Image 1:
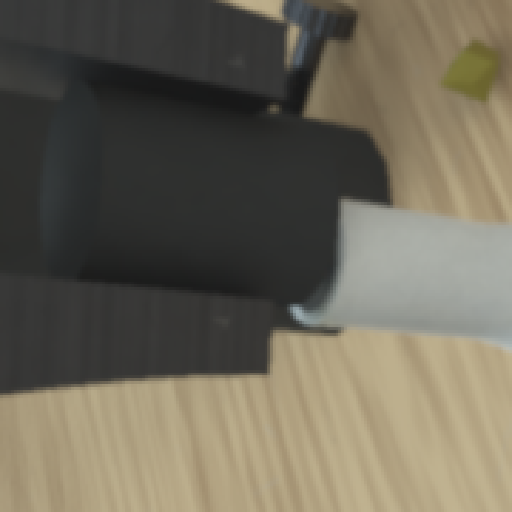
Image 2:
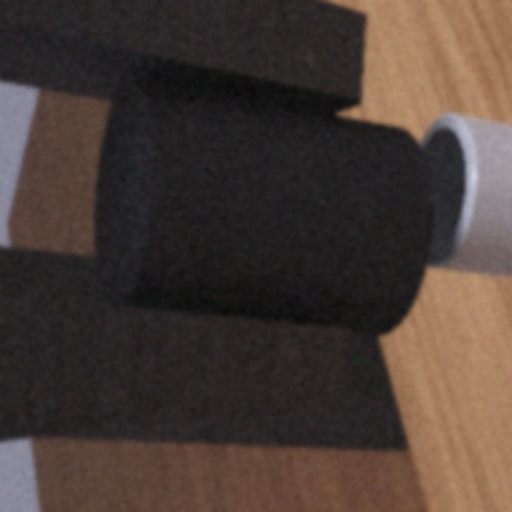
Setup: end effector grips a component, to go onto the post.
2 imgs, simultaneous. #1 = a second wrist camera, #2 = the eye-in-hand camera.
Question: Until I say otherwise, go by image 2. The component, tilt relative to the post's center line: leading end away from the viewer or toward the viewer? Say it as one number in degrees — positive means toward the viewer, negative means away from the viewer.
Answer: 0
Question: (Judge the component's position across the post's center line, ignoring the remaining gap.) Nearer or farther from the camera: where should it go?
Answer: nearer
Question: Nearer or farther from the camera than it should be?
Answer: farther
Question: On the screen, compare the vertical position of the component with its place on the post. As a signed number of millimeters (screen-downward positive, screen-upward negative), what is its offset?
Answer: +3.9 mm
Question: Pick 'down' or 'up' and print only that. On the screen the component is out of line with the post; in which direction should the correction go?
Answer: up
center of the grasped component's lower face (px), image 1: (299, 218)
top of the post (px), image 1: (311, 260)
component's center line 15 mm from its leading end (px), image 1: (140, 194)
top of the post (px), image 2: (437, 191)
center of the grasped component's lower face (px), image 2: (389, 232)
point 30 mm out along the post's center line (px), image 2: (37, 126)
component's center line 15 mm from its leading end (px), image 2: (203, 207)
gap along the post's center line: 2.9 mm
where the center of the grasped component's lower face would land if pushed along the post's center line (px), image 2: (421, 237)
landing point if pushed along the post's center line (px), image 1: (326, 222)
